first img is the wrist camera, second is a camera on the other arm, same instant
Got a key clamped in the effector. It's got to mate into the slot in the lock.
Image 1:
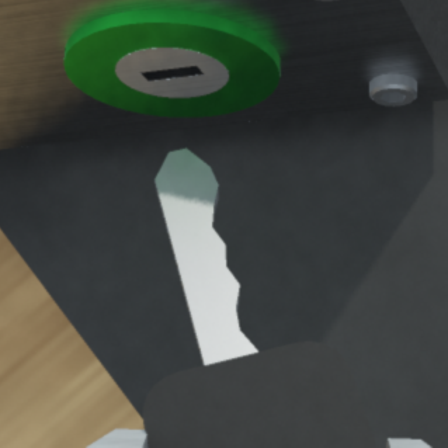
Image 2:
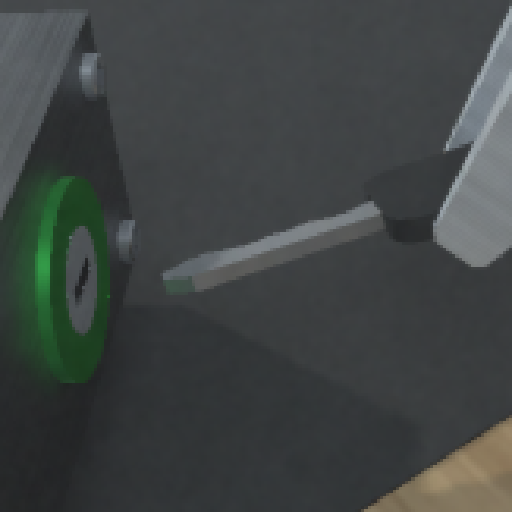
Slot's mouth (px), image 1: (172, 73)
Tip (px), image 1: (178, 155)
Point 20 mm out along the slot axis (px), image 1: (160, 249)
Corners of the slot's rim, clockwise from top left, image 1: (139, 72), (196, 65), (204, 74), (148, 81)
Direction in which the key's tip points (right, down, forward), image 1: [-0.26, -0.76, 0.59]
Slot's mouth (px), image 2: (81, 280)
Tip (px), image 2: (165, 284)
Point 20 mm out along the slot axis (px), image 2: (259, 278)
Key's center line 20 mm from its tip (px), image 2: (332, 228)
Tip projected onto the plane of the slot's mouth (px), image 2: (85, 285)
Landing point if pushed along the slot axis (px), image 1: (183, 77)
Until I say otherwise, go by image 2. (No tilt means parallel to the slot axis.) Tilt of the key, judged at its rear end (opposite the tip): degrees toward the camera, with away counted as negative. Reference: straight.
-11.5°
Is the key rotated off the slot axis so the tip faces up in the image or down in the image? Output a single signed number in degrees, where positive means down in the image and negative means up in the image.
+18.3
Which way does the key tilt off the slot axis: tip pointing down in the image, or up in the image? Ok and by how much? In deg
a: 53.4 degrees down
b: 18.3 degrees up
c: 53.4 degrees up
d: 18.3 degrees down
d
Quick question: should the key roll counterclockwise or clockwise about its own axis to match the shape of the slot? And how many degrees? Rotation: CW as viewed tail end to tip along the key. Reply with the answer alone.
19.6 degrees counterclockwise
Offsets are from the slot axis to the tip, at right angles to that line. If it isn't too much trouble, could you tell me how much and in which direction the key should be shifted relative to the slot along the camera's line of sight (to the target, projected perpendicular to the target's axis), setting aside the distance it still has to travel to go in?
1.5 mm toward the camera
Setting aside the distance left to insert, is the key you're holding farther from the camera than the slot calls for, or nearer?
Farther
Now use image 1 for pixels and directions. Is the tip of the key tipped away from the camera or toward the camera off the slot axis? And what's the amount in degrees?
14.9 degrees away
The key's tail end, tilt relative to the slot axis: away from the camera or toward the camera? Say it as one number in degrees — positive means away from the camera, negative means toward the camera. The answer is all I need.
-14.9
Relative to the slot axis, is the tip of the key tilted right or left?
Left
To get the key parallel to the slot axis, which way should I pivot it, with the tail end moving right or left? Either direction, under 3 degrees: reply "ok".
Left
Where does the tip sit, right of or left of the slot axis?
Right
